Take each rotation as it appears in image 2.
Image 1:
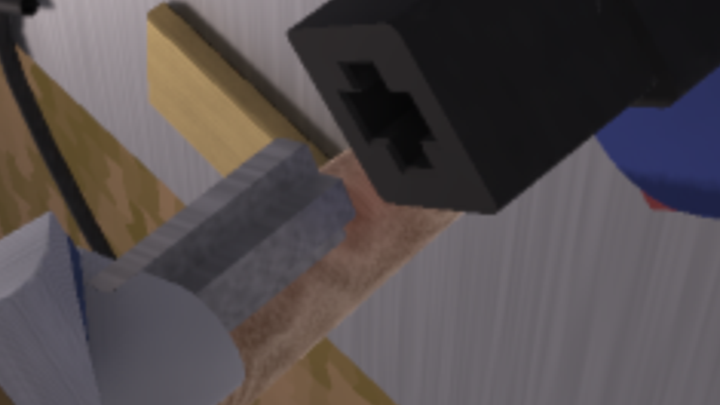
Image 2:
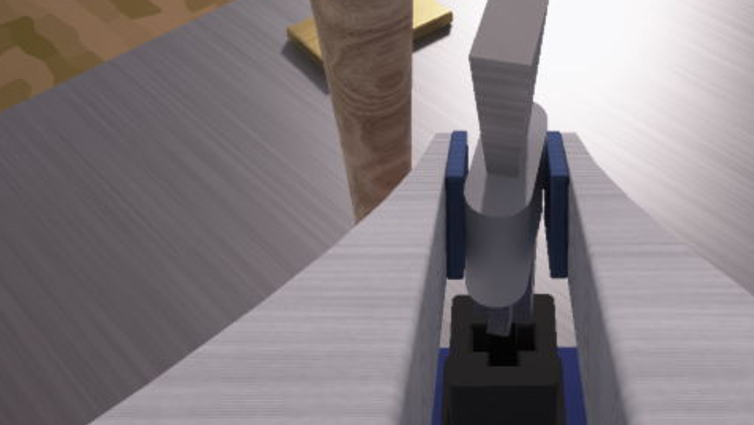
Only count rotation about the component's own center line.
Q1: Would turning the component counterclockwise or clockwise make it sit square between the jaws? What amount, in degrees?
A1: counterclockwise, 11 degrees

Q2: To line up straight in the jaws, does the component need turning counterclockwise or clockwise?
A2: counterclockwise
